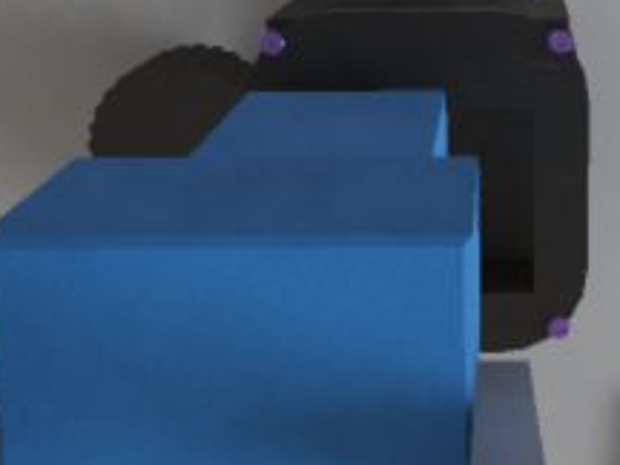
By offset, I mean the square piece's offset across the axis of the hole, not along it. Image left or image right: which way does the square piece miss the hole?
Image left

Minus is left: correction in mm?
16.5 mm
